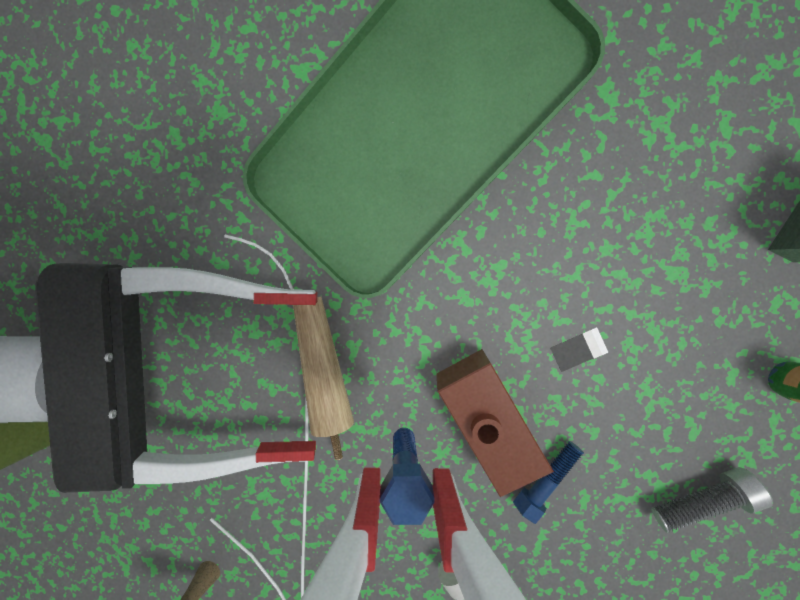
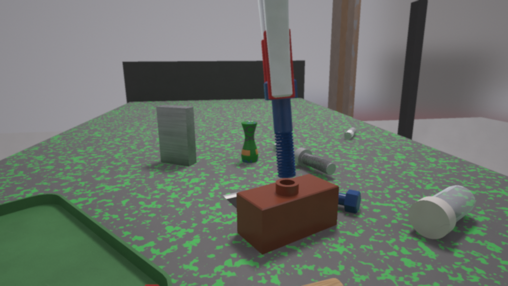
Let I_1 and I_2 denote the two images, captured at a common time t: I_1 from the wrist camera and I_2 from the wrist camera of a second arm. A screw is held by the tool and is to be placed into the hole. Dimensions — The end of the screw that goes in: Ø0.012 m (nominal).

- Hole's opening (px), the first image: (488, 434)
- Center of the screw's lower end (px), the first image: (403, 437)
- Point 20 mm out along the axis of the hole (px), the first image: (494, 451)
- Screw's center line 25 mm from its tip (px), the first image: (405, 459)
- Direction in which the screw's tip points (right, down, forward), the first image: [-0.01, -0.03, 1.00]
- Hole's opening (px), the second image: (287, 182)
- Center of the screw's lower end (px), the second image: (286, 175)
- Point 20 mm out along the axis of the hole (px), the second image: (287, 158)
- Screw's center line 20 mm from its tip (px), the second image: (284, 144)
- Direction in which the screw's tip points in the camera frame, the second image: [0.09, 0.98, 0.15]
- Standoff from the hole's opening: 23.6 mm
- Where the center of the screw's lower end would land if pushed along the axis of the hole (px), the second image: (286, 210)
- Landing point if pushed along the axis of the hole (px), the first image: (406, 418)

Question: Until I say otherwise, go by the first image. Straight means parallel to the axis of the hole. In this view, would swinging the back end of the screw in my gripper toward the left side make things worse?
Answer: No

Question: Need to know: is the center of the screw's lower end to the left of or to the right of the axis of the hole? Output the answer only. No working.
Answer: Left

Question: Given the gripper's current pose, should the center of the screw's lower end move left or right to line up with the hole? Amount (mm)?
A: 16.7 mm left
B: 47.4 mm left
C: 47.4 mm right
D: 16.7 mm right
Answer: C

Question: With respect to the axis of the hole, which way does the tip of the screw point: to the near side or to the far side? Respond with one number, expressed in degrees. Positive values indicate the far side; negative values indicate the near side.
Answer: 4

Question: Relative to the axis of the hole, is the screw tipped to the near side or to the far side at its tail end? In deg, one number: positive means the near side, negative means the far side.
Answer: 4

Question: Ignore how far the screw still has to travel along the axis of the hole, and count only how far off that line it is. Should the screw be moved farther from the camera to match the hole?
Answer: Yes

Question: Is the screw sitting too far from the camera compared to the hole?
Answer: No
